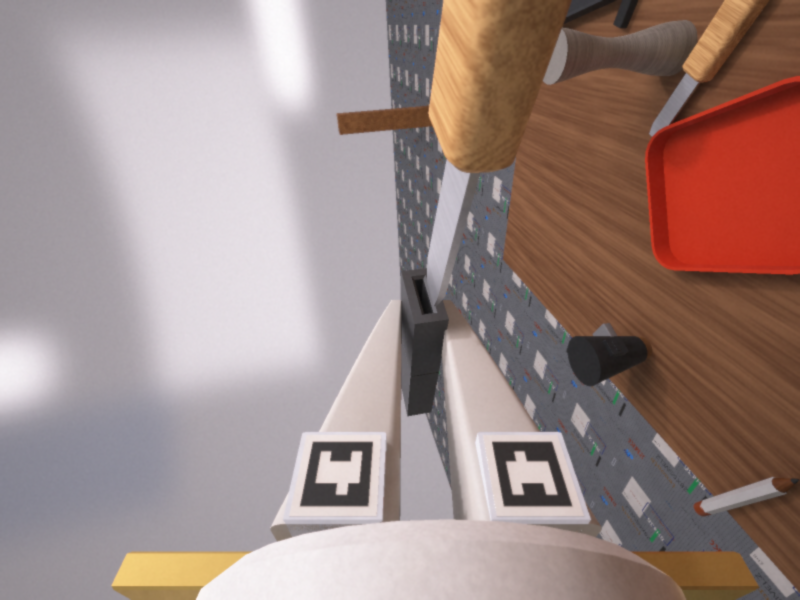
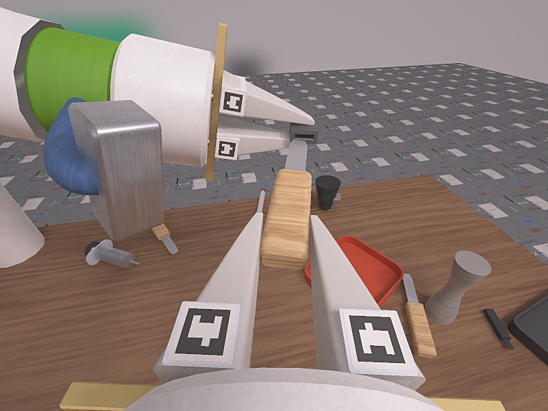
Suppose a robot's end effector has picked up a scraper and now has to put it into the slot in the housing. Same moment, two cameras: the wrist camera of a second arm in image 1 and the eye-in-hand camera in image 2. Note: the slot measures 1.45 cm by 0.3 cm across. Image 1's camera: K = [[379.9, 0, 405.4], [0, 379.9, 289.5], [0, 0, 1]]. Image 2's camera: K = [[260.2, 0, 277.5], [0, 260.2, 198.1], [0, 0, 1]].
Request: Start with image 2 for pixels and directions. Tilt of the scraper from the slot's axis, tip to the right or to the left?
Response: right
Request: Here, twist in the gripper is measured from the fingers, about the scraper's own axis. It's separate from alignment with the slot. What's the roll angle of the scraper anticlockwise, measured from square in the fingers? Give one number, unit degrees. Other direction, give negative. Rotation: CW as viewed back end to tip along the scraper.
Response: 0
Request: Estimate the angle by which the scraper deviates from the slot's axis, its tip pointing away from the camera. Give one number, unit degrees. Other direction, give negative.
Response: -1
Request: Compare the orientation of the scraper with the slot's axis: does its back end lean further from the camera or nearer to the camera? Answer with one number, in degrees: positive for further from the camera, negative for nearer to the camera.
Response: 1
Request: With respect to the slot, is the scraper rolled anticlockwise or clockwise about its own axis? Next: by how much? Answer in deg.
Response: 0°
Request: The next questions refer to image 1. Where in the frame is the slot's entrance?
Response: [423, 293]
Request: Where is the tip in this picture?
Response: [432, 293]
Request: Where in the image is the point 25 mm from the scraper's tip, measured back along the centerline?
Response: [445, 234]
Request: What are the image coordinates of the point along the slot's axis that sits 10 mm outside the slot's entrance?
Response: [426, 271]
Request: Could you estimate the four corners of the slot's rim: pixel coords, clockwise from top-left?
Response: [414, 277], [423, 276], [433, 311], [424, 312]
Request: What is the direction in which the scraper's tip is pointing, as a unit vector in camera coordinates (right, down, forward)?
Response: [-0.08, 0.59, 0.80]
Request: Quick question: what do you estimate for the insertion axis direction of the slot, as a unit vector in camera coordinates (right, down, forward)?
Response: [-0.03, 0.66, 0.75]
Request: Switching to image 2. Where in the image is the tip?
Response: [299, 140]
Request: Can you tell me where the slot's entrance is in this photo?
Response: [304, 137]
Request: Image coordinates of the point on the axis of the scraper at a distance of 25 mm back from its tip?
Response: [296, 157]
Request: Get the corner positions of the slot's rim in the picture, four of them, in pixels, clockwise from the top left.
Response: [295, 134], [313, 135], [312, 139], [294, 138]
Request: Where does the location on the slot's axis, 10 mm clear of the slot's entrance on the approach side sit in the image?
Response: [304, 142]
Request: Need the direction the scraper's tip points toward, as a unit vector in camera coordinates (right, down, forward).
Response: [0.13, -0.63, 0.77]
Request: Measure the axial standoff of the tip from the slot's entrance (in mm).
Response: 4.3 mm
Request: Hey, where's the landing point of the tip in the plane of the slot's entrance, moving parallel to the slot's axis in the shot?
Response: [298, 138]
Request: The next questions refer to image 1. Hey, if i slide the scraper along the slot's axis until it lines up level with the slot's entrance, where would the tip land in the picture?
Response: [430, 303]
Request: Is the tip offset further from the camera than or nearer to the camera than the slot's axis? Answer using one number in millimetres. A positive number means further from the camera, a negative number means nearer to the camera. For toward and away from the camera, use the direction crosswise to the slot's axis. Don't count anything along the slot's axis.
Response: -3.4
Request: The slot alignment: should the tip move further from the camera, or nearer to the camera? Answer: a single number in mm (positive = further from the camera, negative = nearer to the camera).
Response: 3.4
